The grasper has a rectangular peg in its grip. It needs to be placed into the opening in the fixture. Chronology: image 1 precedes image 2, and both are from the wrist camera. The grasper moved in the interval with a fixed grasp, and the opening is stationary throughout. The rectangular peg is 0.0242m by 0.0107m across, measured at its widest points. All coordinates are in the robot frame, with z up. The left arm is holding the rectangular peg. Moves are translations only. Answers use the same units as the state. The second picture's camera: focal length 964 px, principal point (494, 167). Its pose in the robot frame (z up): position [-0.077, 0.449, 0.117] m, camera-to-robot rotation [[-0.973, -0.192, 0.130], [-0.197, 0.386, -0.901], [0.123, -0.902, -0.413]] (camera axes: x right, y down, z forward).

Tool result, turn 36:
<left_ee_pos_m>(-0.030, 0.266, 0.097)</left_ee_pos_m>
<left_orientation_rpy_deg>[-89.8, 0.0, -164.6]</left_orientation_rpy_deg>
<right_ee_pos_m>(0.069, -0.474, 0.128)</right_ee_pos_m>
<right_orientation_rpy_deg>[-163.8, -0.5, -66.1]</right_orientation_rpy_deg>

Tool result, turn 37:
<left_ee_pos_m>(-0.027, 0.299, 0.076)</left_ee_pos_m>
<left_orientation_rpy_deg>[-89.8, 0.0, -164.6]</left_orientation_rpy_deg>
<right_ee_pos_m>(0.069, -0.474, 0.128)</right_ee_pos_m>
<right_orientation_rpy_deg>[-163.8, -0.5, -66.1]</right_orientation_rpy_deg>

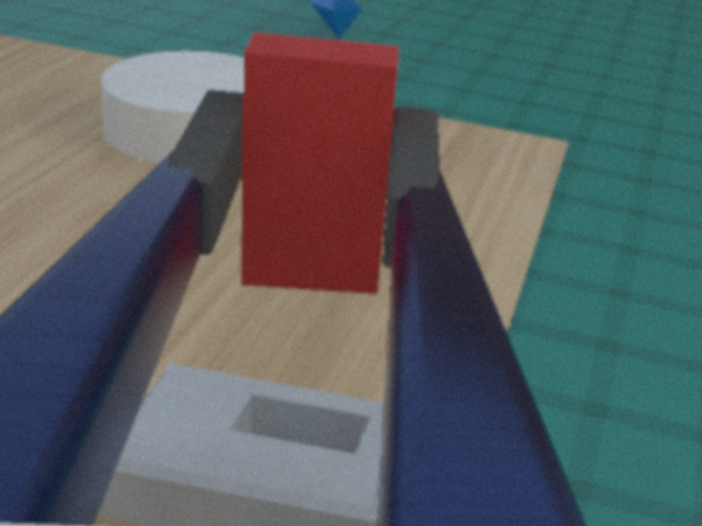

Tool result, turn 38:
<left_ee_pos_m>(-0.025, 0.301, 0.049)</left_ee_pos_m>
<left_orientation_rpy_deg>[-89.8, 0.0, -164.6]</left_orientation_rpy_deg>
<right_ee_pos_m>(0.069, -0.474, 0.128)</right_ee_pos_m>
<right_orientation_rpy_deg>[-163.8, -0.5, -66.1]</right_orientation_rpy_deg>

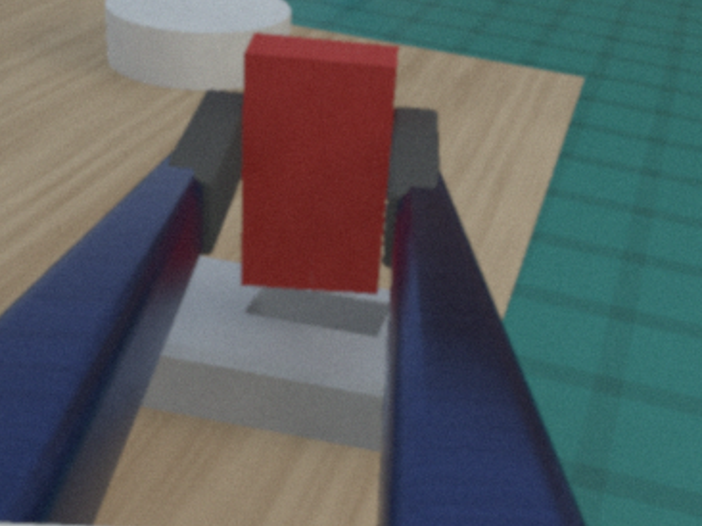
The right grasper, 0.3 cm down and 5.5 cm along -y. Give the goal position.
(0.069, -0.529, 0.125)
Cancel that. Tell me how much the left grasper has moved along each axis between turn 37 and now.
(0.002, 0.002, -0.027)
